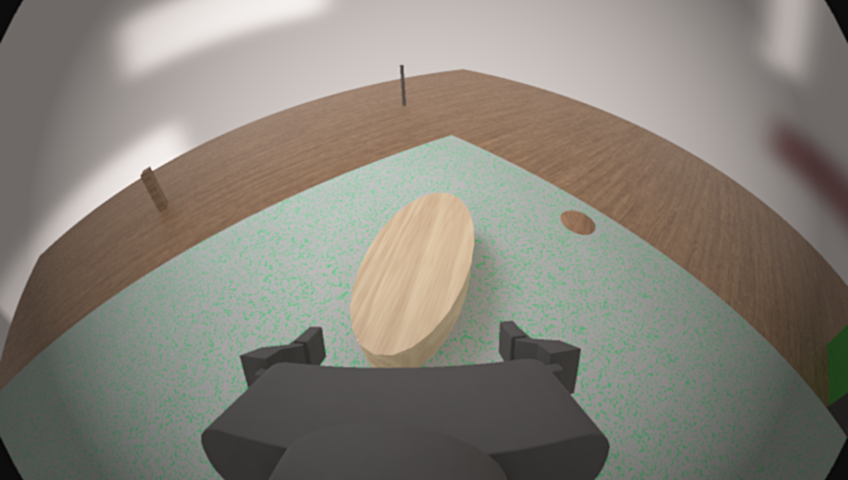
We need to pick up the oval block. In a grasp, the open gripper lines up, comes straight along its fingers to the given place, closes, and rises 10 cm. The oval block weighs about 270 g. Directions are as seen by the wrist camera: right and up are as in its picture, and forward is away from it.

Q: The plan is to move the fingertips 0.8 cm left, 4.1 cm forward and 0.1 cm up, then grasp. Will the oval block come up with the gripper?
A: No
